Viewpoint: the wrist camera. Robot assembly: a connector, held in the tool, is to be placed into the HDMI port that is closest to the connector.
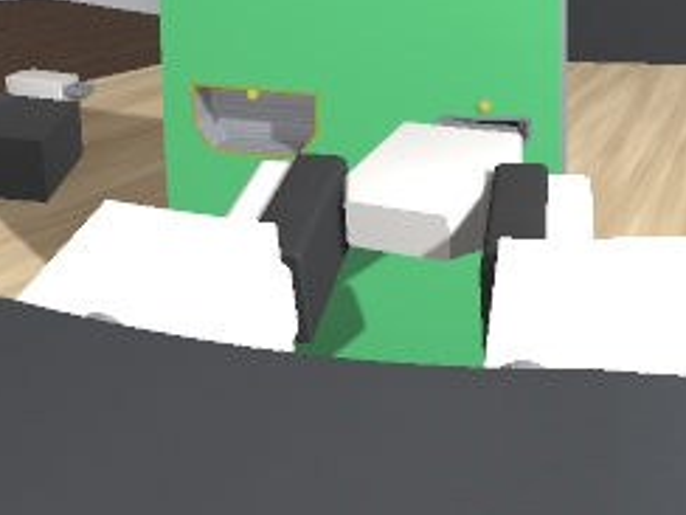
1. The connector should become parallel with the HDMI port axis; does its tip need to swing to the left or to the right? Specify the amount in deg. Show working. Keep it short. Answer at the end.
Tip at (477, 134)
30 mm back along its center line: (416, 207)
If it were straight, that would be at (463, 189)
The difference has a component of 41.8 px to the left
At about 7.21 px/mm, that's 41.8 / 7.21 = 5.8 mm
Its rear end leans asin(5.8 / 30) = 11° that way, so its tip points to the right
Final answer: Left, 11°
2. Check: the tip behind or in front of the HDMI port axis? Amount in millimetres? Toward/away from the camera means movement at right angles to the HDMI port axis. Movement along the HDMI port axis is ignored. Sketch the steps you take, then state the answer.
Tip at (477, 134), HDMI port at (485, 134)
Gap along the axis ≈ 7.7 mm
Pushed straight in, it lands at (480, 123)
Its miss has a component of 9.5 px toward the viewer
Scale that way ≈ 5.29 px/mm
Offset = 9.5 / 5.29 = 1.8 mm
Final answer: In front, 1.8 mm
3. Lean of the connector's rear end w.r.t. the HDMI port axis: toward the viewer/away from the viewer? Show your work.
Tip at (477, 134)
30 mm back along its center line: (416, 207)
If it were straight, that would be at (463, 189)
The difference has a component of 31.5 px away from the viewer
At about 6.46 px/mm, that's 31.5 / 6.46 = 4.9 mm
Its rear end leans asin(4.9 / 30) = 9° that way, so its tip points toward the viewer
Final answer: Away
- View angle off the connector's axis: 28°
